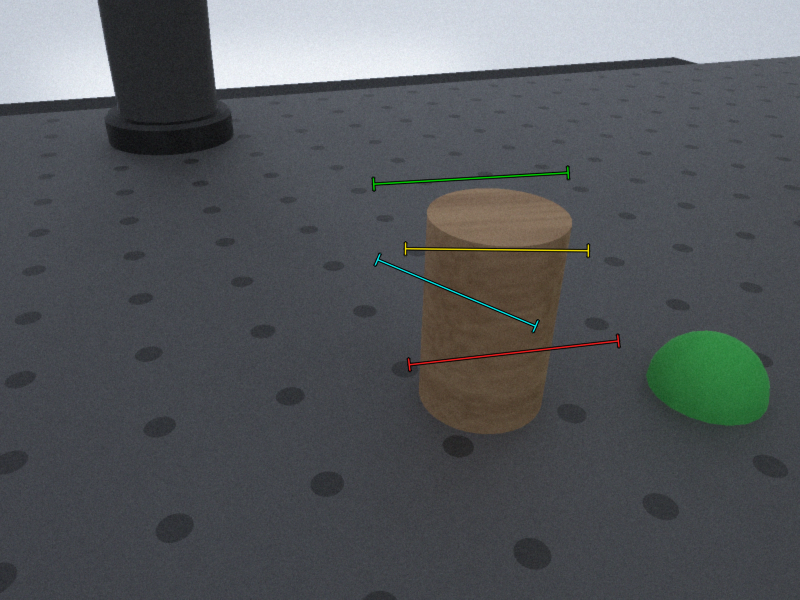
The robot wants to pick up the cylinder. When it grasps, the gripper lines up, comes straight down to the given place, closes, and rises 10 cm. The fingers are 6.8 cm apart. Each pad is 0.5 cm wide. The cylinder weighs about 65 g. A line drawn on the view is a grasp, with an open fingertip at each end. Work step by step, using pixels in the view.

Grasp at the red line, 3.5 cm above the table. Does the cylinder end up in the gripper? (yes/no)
Open fingertips: [409, 364] and [618, 340]
Way in: clear.
The fingers overlap it by 3.5 cm from their tips.
They meet a corner or a slope.
That's too steep for friction to hold.
Answer: no
